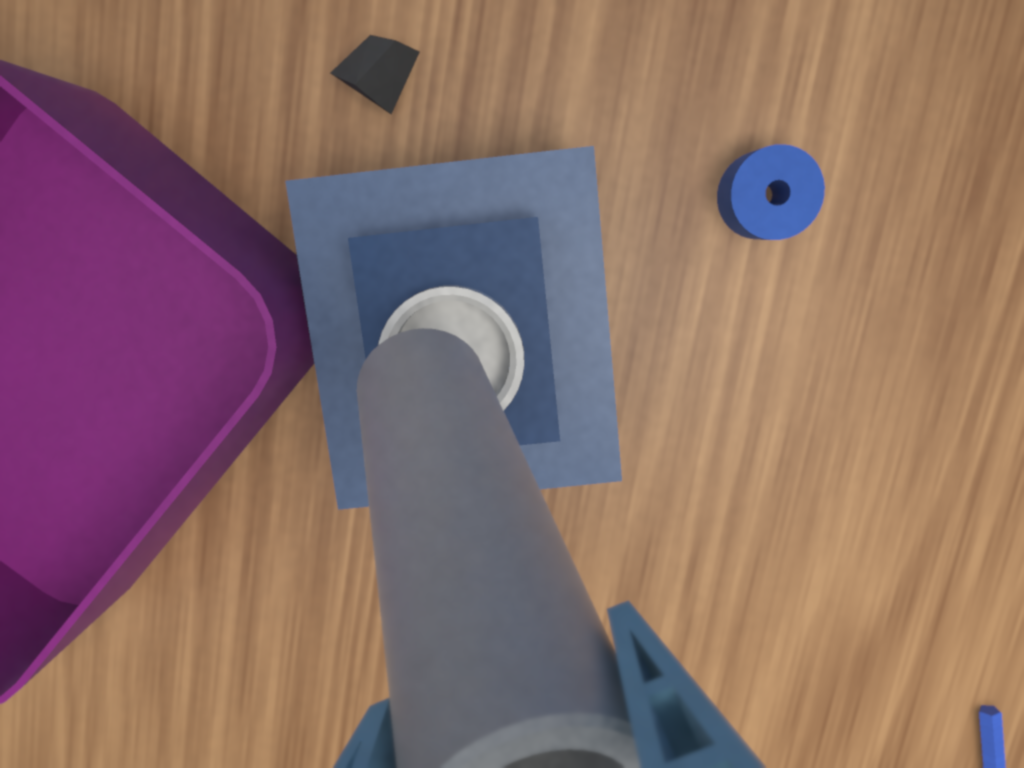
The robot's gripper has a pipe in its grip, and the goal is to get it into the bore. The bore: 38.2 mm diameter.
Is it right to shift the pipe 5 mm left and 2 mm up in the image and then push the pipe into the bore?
Not yet. That move goes the wrong way. Swing the pipe's back end 13° left and 15° up in the image, pivoting on its tip. Move the pipe 5 mm right and 2 mm up in the image. Then push it straight in.
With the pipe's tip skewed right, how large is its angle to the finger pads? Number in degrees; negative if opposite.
-6
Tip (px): (422, 388)
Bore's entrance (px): (450, 360)
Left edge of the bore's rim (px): (391, 360)
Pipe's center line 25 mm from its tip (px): (434, 431)
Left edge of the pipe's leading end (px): (357, 394)
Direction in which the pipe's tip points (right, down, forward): [-0.22, -0.43, 0.87]
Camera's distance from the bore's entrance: 24.7 cm
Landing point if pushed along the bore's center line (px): (434, 367)
